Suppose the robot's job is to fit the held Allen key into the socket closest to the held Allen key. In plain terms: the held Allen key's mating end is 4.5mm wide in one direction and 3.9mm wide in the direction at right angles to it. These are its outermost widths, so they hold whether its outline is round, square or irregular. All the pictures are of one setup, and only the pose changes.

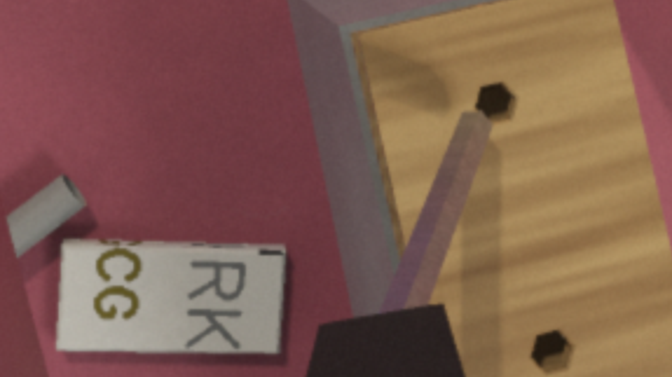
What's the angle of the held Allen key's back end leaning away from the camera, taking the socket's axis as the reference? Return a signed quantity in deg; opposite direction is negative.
-17
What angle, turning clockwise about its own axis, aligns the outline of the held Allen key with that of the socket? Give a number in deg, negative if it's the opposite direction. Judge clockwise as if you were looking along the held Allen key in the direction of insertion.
0
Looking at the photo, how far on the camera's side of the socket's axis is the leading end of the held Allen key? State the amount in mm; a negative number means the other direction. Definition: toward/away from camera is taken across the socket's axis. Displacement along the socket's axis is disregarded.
2.5
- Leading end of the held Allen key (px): (475, 124)
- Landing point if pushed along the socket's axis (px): (468, 122)

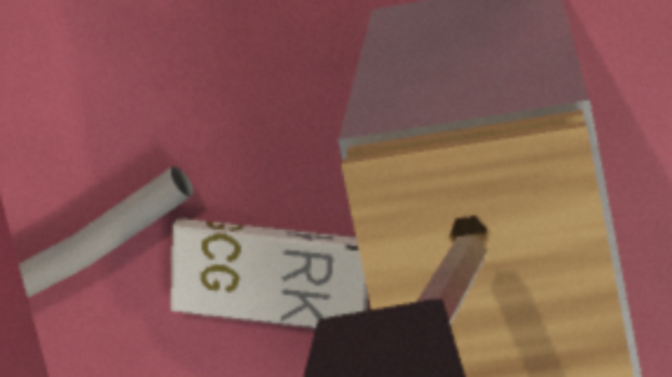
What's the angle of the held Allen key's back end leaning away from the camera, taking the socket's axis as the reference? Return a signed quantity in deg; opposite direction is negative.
-4
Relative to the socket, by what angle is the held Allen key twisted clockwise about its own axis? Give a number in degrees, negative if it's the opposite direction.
0
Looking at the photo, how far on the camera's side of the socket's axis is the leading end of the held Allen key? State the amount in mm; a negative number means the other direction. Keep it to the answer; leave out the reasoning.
1.9
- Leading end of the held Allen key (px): (469, 251)
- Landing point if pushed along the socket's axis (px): (471, 220)

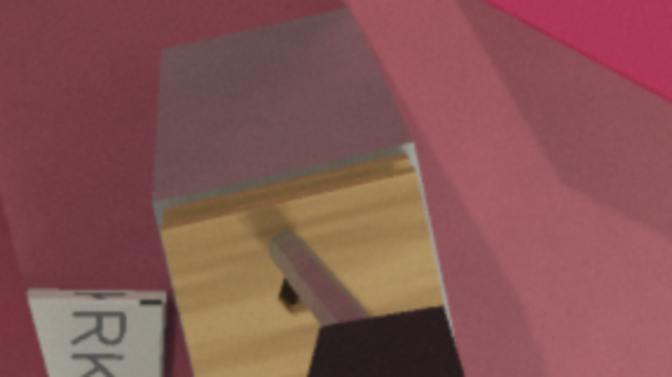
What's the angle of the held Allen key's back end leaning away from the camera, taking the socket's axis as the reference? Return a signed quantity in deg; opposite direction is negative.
-4
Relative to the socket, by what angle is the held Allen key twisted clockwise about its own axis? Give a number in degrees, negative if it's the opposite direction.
-13
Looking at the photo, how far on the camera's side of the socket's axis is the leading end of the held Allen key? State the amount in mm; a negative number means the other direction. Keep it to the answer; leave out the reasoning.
6.4
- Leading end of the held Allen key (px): (284, 246)
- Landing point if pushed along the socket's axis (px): (284, 244)

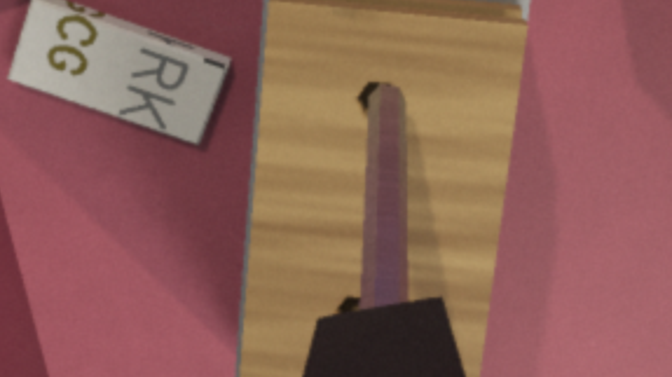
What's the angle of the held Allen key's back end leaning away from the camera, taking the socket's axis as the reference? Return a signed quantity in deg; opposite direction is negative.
8
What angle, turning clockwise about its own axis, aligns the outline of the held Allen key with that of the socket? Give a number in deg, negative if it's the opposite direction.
-2
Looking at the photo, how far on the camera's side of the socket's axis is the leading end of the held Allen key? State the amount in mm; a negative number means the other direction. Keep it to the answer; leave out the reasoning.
3.2
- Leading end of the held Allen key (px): (387, 98)
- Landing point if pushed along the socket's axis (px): (387, 76)

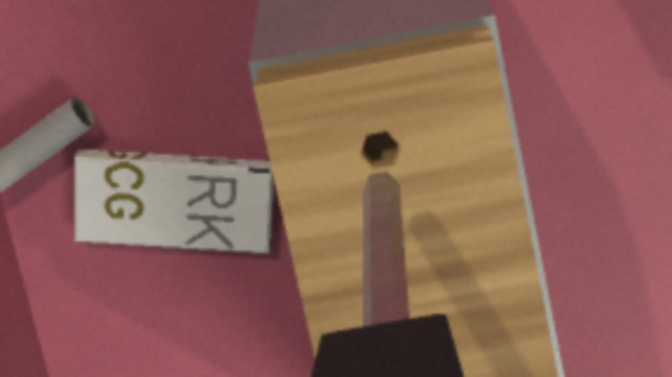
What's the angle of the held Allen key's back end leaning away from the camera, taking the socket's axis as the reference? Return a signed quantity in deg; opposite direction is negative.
0
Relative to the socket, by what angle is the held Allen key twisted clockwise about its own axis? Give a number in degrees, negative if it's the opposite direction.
0
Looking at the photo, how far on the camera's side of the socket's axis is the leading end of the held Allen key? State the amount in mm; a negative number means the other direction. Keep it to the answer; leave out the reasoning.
0.0
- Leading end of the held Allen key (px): (381, 186)
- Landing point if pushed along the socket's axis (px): (380, 150)

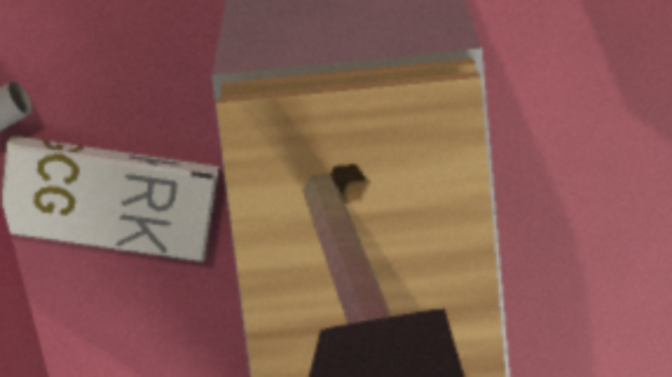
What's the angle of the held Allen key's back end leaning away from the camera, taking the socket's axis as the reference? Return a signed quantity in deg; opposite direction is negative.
-1
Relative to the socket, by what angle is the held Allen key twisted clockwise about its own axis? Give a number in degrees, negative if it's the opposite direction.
6
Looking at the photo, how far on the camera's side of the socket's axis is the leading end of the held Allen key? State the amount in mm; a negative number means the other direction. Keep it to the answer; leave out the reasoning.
-0.4
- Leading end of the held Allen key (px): (320, 188)
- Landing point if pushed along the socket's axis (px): (320, 186)

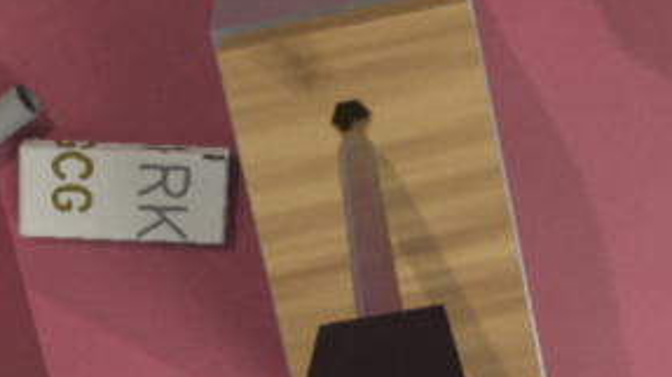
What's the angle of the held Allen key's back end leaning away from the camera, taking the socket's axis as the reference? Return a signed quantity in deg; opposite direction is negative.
6
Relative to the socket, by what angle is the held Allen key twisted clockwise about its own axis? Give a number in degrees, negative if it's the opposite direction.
-3
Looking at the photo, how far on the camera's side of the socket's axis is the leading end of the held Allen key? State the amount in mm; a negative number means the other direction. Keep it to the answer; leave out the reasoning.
-1.5
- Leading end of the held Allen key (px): (355, 146)
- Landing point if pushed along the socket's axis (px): (352, 130)

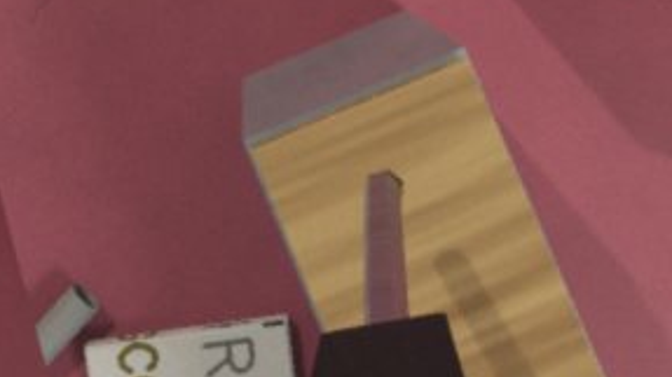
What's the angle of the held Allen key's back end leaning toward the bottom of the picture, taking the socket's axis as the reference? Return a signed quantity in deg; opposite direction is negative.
15
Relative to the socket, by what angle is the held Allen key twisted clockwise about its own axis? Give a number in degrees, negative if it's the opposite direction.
7
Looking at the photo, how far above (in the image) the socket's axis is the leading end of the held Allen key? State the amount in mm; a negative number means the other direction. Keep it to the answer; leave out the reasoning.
2.5
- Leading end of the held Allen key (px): (381, 186)
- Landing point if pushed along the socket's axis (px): (372, 170)
